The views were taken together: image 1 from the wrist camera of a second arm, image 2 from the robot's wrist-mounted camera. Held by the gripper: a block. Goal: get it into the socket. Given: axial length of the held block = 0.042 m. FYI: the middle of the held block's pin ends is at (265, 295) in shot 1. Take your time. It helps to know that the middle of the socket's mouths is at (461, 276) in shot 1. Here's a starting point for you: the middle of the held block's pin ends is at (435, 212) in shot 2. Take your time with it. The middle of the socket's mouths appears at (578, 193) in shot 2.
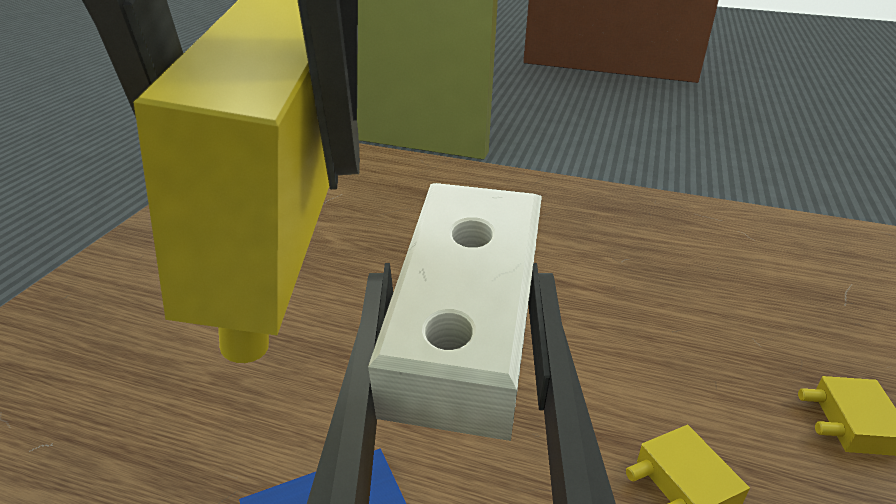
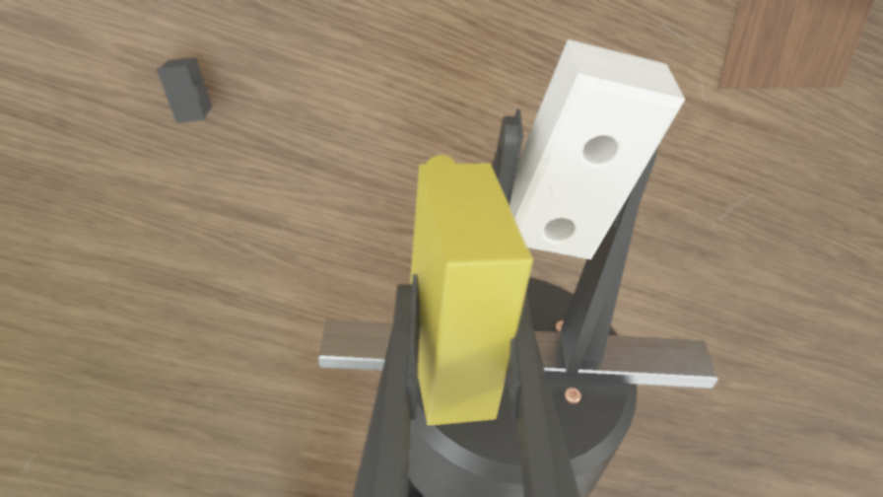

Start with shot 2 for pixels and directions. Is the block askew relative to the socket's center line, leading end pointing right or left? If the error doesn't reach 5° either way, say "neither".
left
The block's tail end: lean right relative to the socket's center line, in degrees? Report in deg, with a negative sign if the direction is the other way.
11
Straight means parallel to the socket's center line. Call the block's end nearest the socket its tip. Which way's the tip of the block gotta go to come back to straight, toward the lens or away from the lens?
Toward
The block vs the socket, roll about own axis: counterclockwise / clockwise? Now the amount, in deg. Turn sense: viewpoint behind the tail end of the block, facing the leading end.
counterclockwise, 8°
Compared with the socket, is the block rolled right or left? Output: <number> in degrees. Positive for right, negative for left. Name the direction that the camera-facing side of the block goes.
-8
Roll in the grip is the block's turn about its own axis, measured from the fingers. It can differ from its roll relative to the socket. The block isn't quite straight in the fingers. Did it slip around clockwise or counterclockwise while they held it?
It slipped around clockwise, 7 degrees.
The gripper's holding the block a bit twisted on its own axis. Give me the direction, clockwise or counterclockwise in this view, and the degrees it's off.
Clockwise, 7°
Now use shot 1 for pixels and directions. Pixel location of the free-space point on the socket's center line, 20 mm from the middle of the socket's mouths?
(462, 182)
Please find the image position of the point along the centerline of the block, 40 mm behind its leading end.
(262, 56)
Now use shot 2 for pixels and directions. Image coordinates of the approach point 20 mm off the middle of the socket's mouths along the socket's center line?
(594, 256)
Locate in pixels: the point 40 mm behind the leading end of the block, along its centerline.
(472, 342)
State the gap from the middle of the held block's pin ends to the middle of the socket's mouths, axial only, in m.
0.002 m
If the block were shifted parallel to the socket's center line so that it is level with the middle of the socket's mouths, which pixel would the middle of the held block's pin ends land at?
(435, 206)
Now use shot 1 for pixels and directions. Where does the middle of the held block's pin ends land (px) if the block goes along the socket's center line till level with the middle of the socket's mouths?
(267, 303)
